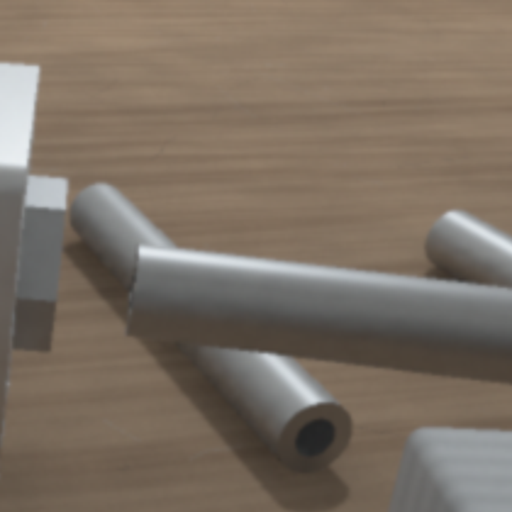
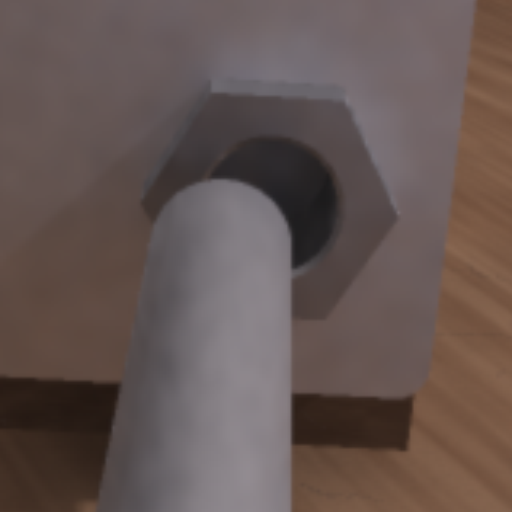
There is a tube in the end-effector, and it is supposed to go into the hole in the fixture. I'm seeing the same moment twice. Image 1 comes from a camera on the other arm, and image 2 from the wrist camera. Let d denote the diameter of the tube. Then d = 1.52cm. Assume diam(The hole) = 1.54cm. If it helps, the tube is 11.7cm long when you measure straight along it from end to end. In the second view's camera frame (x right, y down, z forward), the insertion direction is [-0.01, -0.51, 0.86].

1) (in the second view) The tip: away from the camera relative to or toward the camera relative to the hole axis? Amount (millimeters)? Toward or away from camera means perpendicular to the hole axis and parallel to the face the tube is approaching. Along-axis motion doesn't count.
0 mm
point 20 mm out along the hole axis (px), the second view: (274, 268)
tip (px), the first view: (132, 290)
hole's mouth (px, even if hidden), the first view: (58, 265)
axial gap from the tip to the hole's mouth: 12 mm
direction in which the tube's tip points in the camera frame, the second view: [0.03, -0.52, 0.85]
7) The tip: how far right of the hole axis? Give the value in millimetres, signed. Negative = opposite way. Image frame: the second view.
-6
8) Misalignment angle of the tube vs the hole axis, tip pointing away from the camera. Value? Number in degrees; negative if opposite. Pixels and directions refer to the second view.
-1
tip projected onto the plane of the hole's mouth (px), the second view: (221, 214)
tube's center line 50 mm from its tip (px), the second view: (200, 450)
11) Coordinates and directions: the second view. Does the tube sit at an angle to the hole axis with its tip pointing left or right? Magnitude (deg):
right, 2°
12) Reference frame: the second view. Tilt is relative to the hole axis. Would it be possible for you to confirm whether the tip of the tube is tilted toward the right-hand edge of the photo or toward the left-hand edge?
It is tilted toward the right-hand edge.
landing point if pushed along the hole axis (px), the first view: (57, 283)
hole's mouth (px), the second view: (270, 210)
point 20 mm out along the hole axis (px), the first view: (179, 276)
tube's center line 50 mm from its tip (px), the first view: (443, 328)
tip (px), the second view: (221, 249)
